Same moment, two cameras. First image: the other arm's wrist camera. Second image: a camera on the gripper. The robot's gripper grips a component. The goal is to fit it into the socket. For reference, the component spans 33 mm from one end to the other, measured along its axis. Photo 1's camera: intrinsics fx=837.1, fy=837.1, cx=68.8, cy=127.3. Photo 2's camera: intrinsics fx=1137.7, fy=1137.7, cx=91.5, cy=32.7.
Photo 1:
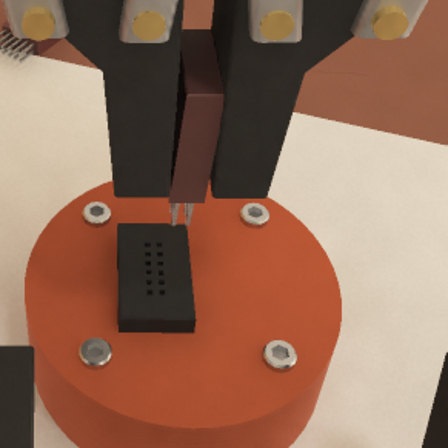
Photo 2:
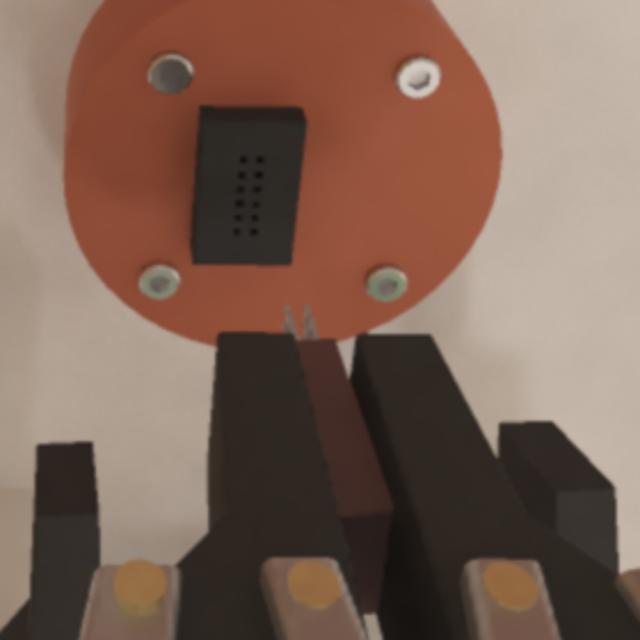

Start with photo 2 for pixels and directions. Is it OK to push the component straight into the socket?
Not yet. Tilt the component's back end 3° closer to the camera, pivoting on its tip. Turn it 3° clockwise, as seen from its back end. Shift the component 1.2 mm left and 5.6 mm closer to the camera. Then slide it straight in.

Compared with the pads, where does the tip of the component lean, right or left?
Left

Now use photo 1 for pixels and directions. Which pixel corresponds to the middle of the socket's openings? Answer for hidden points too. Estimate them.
(154, 267)

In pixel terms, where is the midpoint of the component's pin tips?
(176, 197)

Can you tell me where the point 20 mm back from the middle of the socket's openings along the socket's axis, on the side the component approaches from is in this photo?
(159, 203)

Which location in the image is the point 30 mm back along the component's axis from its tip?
(197, 75)

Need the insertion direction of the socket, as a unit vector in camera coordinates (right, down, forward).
[0.02, 0.74, 0.67]

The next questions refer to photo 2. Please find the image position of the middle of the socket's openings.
(248, 197)

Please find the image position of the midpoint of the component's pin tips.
(293, 344)

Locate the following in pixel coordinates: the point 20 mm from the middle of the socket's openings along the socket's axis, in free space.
(267, 278)

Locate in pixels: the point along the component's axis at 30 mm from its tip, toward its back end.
(351, 541)

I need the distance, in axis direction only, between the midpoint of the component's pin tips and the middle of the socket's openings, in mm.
27.3 mm

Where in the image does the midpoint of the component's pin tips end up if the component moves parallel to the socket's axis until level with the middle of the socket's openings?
(263, 225)

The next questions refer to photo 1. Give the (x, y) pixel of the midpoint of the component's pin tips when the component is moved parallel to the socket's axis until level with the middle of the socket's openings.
(168, 287)
